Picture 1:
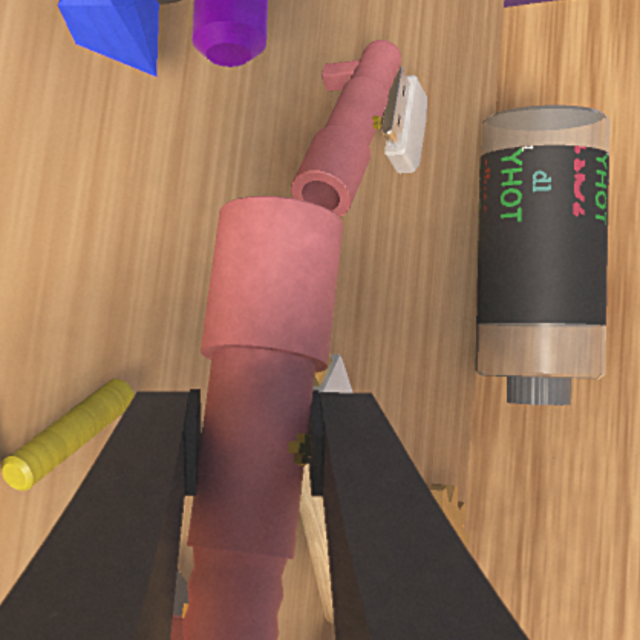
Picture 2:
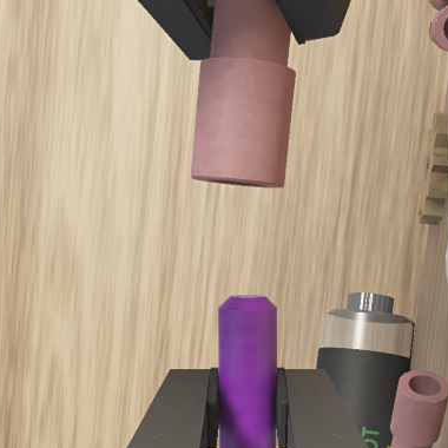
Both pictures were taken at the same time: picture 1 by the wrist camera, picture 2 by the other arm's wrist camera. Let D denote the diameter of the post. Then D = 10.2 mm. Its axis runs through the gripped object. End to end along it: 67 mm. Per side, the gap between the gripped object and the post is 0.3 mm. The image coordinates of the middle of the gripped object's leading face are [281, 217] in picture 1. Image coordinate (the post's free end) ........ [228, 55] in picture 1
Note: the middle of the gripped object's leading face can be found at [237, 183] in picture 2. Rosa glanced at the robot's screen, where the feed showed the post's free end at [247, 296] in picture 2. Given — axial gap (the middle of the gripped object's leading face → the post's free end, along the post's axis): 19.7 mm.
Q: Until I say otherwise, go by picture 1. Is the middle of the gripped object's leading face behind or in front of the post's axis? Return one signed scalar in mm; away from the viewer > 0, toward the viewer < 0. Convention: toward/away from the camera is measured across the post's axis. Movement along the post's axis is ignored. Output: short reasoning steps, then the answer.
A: Picture 1: leading end at [281, 217], post at [228, 55]
Picture 2: leading end at [237, 183], post at [247, 296]
Let g be the gap along the axis, d the offset away from picture 1's camera, and s the offset to the right in picture 1
s ≈ 8.2 mm
In picture 1 it looks 21.3 mm out along the axis: 0.86 g + 0.51 d - 0.02 s = 21.3
In picture 2 it looks -1.9 mm across the axis (right is positive): 0.56 d - 0.83 s = -1.9
Solving: g = 19.8 mm, d = 8.8 mm
=> 8.8
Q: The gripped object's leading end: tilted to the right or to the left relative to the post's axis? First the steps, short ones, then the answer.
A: Leading end at [281, 217]
50 mm back along its center line: [236, 585]
If it were straight, that would be at [268, 588]
The difference has a component of 32.4 px to the left
At about 7.87 px/mm, that's 32.4 / 7.87 = 4.1 mm
Its rear end leans asin(4.1 / 50) = 5° that way, so its leading end points to the right
=> right
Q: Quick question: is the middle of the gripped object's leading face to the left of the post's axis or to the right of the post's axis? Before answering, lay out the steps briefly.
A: Leading end at [281, 217], post at [228, 55]
Gap along the axis ≈ 19.7 mm
Pushed straight on, it lands at [285, 89]
Its miss has a component of 58.5 px to the right
Scale that way ≈ 7.17 px/mm
Offset = 58.5 / 7.17 = 8.2 mm
=> right
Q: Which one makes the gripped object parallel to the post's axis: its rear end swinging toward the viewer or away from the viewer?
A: toward
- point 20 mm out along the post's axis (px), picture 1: [221, 191]
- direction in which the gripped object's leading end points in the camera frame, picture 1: [0.13, -0.97, 0.21]
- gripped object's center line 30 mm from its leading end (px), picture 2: [253, 11]
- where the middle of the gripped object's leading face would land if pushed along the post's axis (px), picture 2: [237, 291]
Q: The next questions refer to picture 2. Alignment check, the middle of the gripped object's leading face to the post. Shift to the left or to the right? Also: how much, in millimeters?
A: right, 1.8 mm
